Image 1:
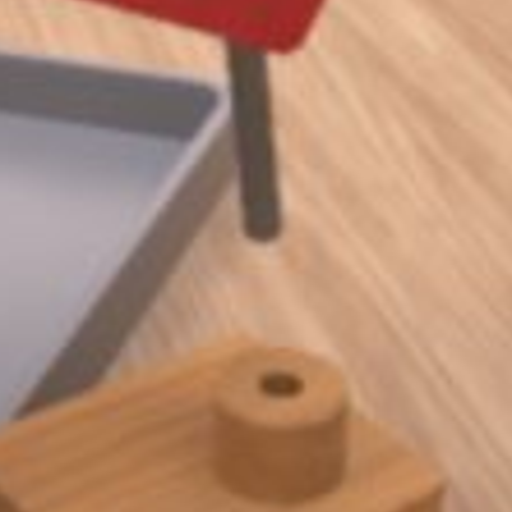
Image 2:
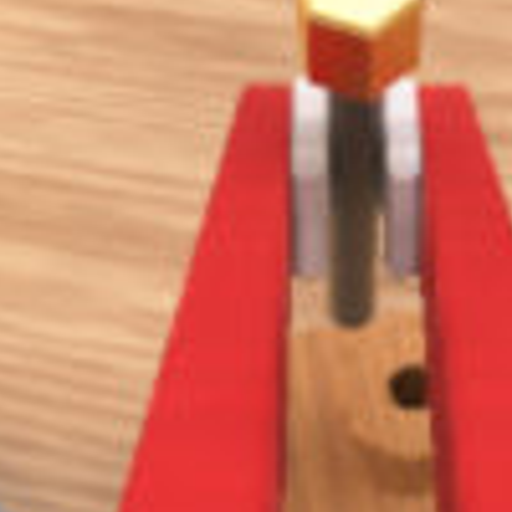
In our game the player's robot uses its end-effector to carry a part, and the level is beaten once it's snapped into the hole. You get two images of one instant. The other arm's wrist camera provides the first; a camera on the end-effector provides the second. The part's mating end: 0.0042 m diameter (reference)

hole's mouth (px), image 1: (281, 383)
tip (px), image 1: (264, 236)
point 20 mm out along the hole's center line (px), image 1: (287, 216)
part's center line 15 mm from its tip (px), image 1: (252, 111)
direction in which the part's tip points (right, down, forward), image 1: [0.10, 0.91, 0.41]
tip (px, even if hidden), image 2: (351, 310)
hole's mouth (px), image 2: (413, 387)
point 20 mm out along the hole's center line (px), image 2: (421, 287)
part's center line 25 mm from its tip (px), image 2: (354, 192)
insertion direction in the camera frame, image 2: [-0.02, 0.61, 0.80]
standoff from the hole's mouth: 14.4 mm
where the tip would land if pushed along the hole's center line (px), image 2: (350, 380)
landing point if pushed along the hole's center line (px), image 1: (260, 353)

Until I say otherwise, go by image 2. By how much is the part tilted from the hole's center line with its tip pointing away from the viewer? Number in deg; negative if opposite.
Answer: +7

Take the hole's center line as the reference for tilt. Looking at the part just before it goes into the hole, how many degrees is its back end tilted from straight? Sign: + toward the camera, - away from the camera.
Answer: +7°

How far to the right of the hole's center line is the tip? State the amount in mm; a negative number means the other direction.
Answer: -6.1

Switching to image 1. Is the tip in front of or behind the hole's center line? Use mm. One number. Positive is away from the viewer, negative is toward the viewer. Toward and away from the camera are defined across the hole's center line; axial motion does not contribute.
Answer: +5.6

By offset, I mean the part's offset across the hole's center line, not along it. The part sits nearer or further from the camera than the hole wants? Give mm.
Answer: Further, 5.6 mm.
